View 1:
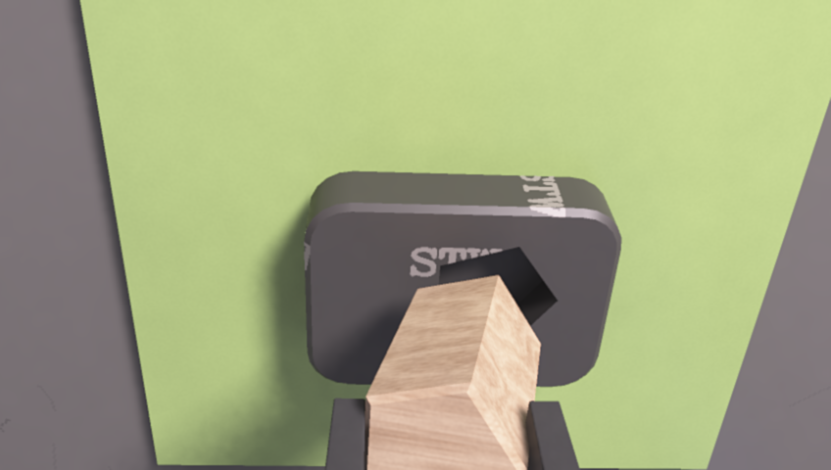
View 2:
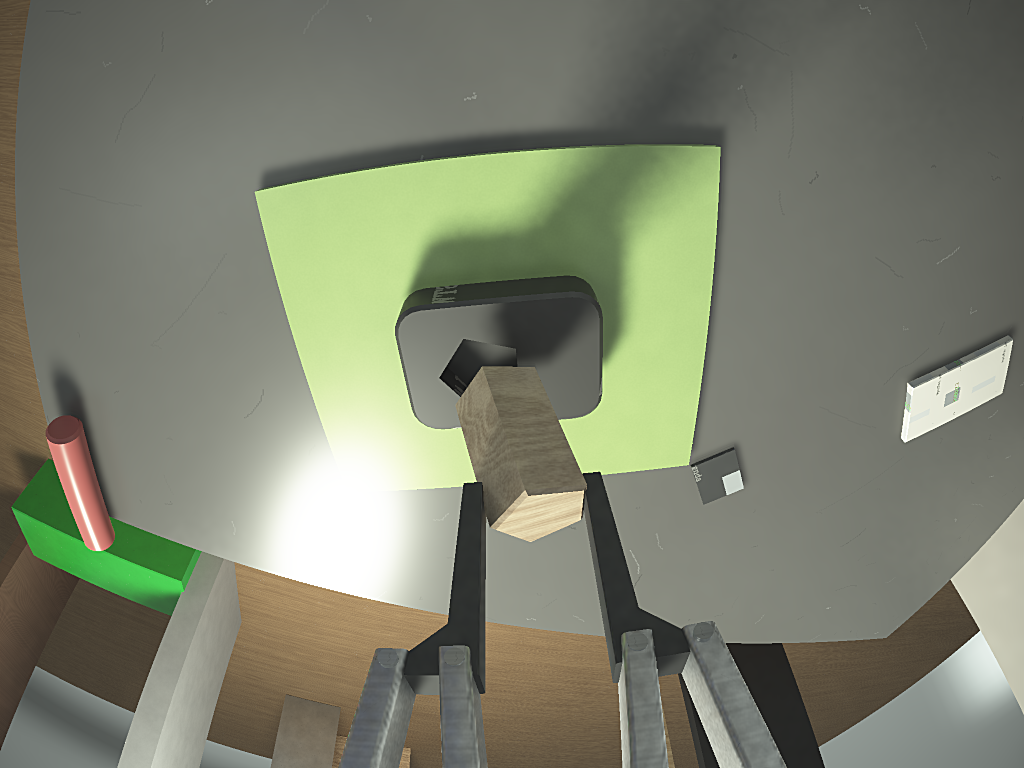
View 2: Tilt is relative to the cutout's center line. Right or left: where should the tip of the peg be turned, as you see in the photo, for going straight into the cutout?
right
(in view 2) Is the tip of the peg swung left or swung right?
It's swung left.
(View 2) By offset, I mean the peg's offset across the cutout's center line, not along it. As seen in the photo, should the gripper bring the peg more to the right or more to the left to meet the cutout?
It should bring it more to the left.
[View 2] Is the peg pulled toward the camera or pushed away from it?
pulled
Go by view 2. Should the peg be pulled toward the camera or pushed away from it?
pushed
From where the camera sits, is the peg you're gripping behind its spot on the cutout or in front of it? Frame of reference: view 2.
In front
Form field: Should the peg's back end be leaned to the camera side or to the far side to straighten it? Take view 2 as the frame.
The back end should be leaned 11° to the camera side.
